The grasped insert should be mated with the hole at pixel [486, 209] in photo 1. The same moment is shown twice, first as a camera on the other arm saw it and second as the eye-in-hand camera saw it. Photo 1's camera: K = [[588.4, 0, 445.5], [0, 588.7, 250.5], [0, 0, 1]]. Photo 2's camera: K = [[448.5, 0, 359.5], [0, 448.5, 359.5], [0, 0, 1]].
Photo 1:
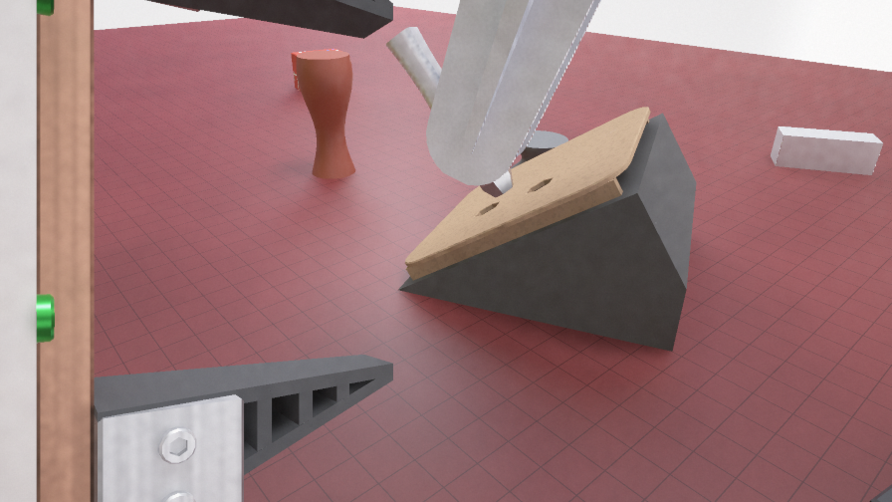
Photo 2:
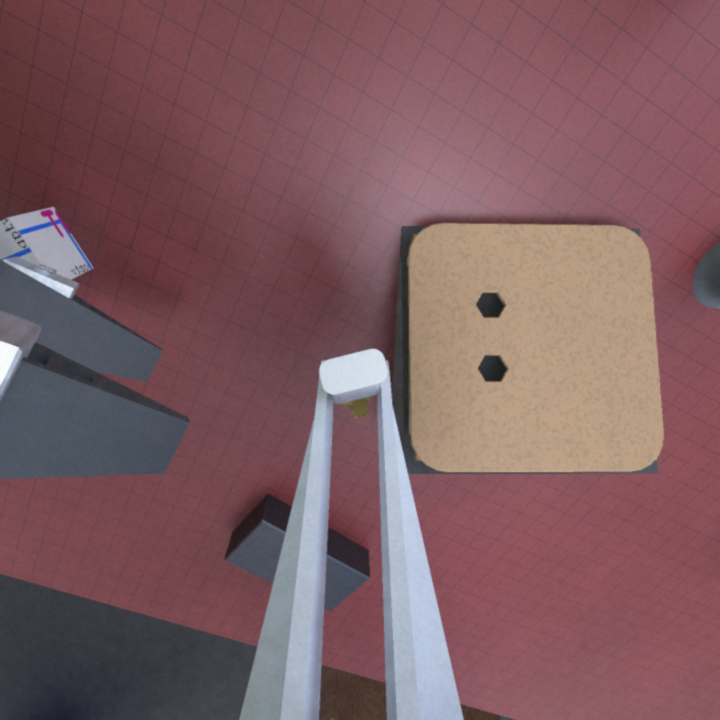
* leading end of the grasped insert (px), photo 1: (504, 191)
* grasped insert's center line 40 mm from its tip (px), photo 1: (412, 52)
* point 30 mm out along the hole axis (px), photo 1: (442, 132)
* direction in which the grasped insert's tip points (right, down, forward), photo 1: [0.56, 0.80, 0.20]
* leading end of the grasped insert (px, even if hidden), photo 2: (355, 395)
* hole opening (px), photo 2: (490, 304)
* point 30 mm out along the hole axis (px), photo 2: (527, 276)
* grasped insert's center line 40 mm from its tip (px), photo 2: (353, 374)
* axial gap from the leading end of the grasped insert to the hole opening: 11.9 mm
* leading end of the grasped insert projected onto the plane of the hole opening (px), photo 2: (355, 396)
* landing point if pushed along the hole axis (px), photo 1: (526, 231)
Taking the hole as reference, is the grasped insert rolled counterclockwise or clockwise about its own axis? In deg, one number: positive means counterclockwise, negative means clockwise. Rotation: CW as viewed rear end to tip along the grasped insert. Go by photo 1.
14.4
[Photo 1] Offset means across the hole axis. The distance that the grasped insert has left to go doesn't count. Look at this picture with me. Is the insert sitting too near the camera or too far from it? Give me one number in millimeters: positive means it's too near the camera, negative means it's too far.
+53.1 mm
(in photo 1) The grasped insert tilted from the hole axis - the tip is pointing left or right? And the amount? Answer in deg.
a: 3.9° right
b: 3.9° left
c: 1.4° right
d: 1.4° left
a
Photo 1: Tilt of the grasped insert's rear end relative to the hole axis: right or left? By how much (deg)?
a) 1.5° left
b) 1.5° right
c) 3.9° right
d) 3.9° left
d
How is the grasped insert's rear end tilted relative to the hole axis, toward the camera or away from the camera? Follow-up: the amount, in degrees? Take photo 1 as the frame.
away, 0.2°
